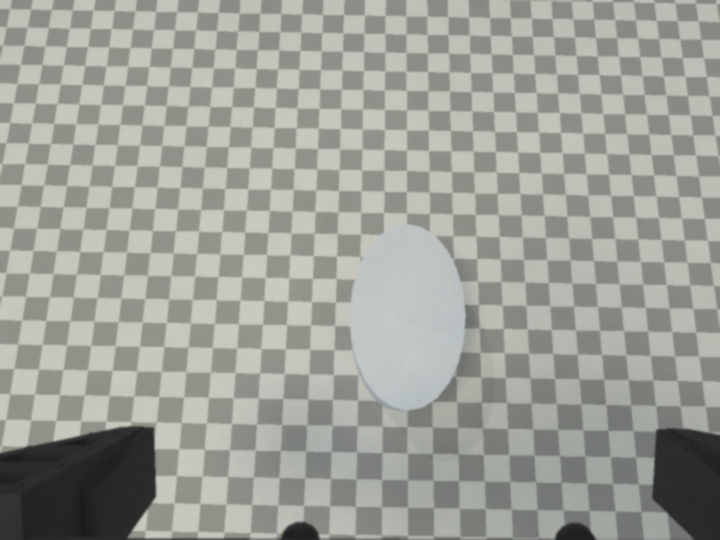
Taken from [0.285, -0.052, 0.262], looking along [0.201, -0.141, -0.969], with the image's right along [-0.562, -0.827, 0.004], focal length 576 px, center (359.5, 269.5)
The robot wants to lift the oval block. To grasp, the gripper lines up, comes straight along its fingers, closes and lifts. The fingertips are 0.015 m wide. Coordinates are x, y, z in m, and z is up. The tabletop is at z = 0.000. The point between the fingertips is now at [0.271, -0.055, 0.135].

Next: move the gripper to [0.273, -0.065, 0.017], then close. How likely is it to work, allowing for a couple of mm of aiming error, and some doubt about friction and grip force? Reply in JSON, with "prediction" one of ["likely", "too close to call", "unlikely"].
{"prediction": "unlikely"}

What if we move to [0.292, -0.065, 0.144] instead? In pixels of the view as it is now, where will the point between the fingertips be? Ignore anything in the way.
[388, 350]

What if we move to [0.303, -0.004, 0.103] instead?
[165, 460]

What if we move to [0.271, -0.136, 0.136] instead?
[693, 253]

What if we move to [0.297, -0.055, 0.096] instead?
[342, 373]
